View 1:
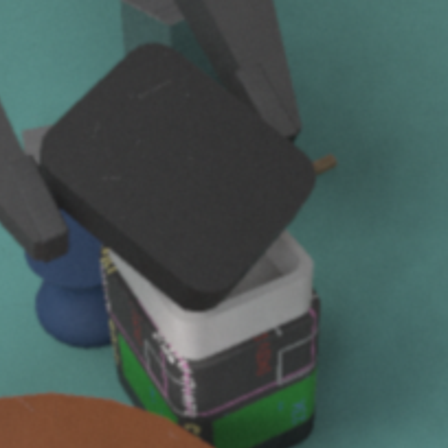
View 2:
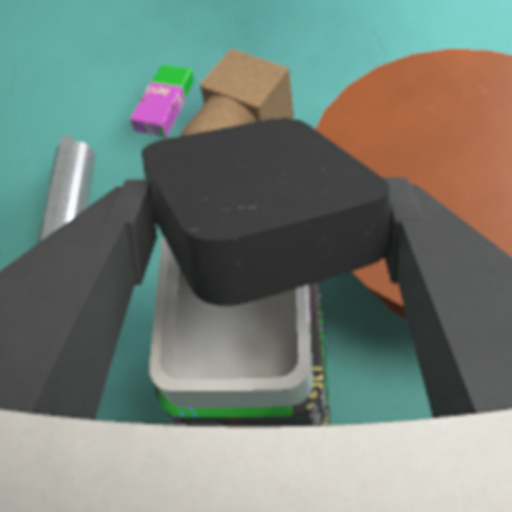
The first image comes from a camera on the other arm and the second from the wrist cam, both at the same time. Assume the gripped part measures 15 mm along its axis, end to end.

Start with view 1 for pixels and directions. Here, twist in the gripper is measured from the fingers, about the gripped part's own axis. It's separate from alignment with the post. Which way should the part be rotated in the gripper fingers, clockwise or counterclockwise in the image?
Clockwise
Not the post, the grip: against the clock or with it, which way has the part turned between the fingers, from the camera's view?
against
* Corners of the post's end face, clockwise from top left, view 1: [96, 208], [225, 160], [321, 270], [182, 329]
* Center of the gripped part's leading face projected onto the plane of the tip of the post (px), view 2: [271, 280]
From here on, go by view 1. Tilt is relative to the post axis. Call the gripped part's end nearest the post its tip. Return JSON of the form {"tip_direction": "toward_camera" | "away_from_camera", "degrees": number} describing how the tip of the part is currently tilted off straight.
{"tip_direction": "away_from_camera", "degrees": 25}
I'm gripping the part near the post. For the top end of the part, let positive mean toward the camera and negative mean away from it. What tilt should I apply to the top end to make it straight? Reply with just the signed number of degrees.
-25
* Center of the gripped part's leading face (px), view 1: [170, 188]
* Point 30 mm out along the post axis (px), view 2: [208, 240]
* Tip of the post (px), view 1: [205, 238]
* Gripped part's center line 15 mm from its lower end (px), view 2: [254, 168]
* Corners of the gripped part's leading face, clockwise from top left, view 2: [143, 198], [297, 165], [403, 255], [204, 315]
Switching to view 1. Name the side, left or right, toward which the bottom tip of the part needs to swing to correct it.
right
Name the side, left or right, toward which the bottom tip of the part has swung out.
left
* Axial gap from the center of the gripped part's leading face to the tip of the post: 27 mm
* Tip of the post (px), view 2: [229, 299]
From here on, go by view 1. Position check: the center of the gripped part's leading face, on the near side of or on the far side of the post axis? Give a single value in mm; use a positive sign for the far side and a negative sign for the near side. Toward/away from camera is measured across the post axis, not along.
-10
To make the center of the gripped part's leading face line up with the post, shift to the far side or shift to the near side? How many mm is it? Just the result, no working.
Far side, 10 mm
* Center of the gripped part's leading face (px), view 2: [259, 226]
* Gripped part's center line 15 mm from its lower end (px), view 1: [180, 162]
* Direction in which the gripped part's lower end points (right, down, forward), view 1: [-0.27, 0.31, 0.91]
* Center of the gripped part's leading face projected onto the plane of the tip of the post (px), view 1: [176, 266]
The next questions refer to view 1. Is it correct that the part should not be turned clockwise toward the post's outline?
No
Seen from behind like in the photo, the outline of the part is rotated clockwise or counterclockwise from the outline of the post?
counterclockwise
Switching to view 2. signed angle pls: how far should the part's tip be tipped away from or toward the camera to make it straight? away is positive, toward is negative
+26°
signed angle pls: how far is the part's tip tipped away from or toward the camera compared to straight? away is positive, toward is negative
-26°
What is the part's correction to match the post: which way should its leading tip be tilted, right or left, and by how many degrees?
Right, 8 degrees
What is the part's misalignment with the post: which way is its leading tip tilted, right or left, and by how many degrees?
Left, 8 degrees
